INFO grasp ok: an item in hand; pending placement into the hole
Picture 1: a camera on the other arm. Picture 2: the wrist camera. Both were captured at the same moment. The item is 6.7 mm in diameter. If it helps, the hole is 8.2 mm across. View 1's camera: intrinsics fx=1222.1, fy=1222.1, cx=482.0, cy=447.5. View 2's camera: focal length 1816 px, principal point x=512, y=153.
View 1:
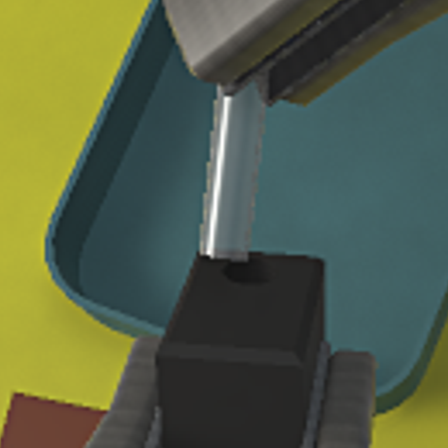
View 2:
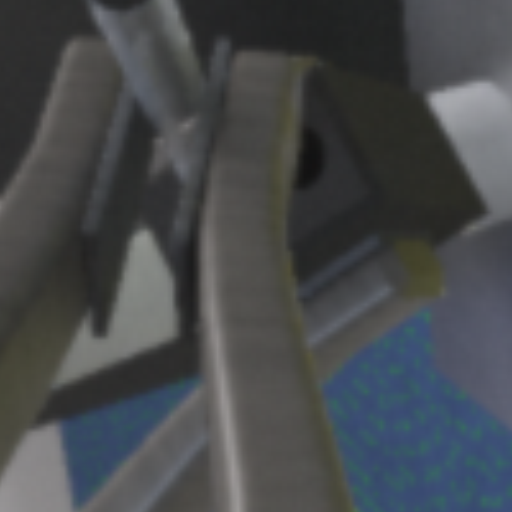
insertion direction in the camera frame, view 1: [-0.09, 0.80, 0.59]
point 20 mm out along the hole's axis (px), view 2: x=213, y=143
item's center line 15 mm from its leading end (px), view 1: x=236, y=147
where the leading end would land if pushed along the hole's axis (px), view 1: x=225, y=297
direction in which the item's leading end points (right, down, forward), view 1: [-0.16, 0.97, 0.19]
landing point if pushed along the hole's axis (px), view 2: x=235, y=175
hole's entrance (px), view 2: x=295, y=157
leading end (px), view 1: x=223, y=256
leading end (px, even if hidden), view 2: x=209, y=172
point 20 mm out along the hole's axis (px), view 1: x=247, y=142
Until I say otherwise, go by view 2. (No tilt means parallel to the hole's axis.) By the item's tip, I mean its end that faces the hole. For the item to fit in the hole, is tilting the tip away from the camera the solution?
No
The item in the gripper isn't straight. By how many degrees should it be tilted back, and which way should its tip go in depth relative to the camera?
22°, tip toward the camera
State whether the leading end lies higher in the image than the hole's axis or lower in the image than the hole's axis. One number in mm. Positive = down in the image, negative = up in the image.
3.4
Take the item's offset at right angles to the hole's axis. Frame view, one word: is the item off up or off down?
down
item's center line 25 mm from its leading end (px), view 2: x=186, y=120
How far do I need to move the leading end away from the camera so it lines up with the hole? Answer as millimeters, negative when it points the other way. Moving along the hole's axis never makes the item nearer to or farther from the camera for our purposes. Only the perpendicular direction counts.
-7.8
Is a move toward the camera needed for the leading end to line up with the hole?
yes
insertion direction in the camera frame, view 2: [0.35, 0.08, 0.93]
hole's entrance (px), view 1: x=250, y=271
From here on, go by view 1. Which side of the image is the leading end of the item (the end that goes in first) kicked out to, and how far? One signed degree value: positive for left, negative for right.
9°
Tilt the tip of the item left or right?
Right
